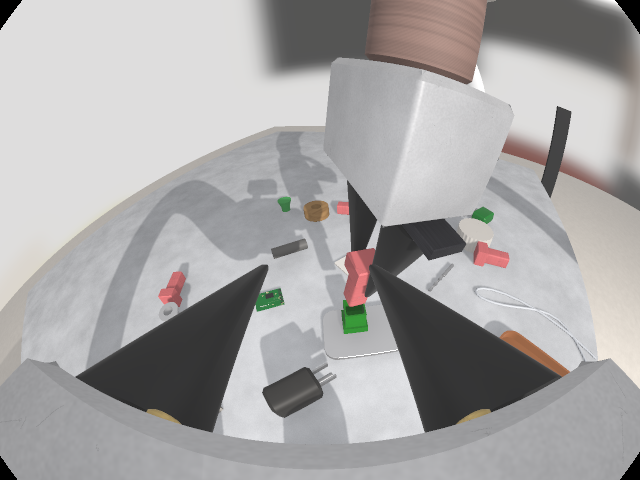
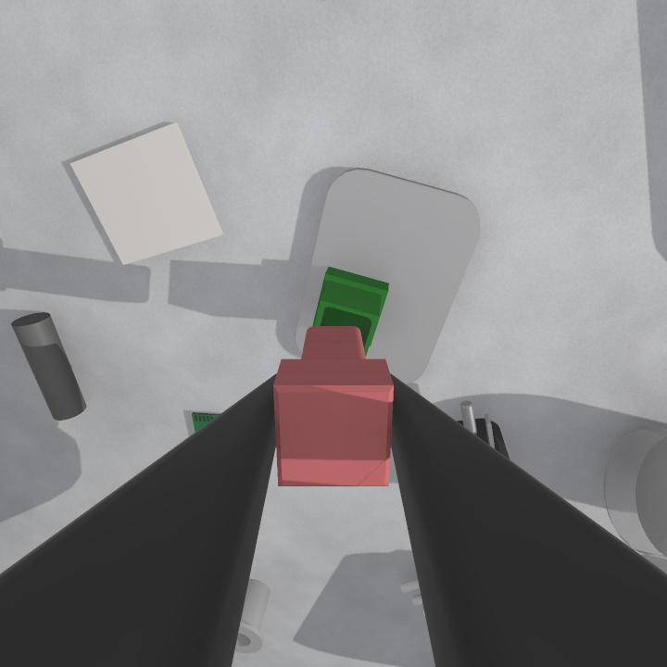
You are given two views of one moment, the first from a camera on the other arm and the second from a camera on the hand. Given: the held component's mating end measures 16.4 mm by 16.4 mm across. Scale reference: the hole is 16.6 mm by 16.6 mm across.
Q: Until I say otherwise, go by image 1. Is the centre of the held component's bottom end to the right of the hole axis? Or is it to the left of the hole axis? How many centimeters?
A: 0.01 cm left
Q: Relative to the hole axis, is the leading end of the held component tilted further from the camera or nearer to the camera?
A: further
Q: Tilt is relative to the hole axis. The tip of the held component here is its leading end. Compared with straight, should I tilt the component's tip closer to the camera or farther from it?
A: Closer to the camera.
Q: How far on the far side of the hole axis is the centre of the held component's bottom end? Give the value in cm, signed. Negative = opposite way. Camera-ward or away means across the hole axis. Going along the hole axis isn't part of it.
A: +0.12
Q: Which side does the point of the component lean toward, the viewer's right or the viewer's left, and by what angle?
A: The viewer's left, 11°
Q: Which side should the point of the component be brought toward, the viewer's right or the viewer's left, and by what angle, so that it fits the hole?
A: The viewer's right, 11°
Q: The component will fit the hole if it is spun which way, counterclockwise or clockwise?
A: clockwise
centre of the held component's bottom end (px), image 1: (354, 297)
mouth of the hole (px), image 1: (354, 307)
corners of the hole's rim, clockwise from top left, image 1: (344, 301), (362, 299), (365, 313), (346, 315)
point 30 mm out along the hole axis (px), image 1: (354, 285)
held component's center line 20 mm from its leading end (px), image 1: (359, 283)
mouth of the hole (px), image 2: (342, 334)
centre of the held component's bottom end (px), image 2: (333, 351)
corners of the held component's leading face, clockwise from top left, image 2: (306, 326), (360, 326), (359, 376), (307, 376)
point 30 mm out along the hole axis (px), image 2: (328, 383)
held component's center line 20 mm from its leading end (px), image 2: (333, 379)
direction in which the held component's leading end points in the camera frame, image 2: [0.00, -0.32, 0.95]
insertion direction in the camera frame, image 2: [0.14, -0.45, 0.88]
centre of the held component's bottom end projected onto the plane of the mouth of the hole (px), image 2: (339, 332)
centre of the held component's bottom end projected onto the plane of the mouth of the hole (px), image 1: (354, 306)
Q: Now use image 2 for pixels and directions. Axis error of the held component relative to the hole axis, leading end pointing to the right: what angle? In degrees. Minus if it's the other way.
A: -6
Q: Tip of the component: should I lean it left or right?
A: Right.
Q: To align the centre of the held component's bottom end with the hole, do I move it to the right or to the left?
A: right
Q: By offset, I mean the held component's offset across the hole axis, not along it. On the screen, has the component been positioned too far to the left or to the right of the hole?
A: It has been positioned too far to the left.
